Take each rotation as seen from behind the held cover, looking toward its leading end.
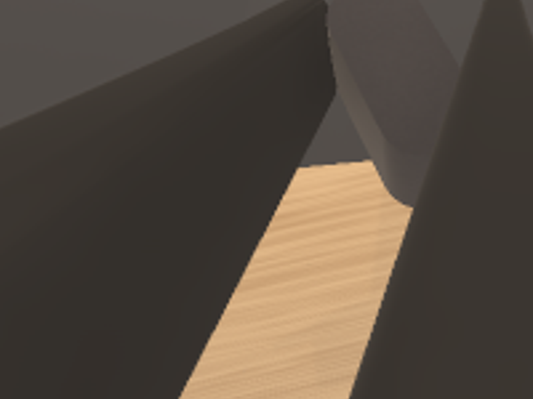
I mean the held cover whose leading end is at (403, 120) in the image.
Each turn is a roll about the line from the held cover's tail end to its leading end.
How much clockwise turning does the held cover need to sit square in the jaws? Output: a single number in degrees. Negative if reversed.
30
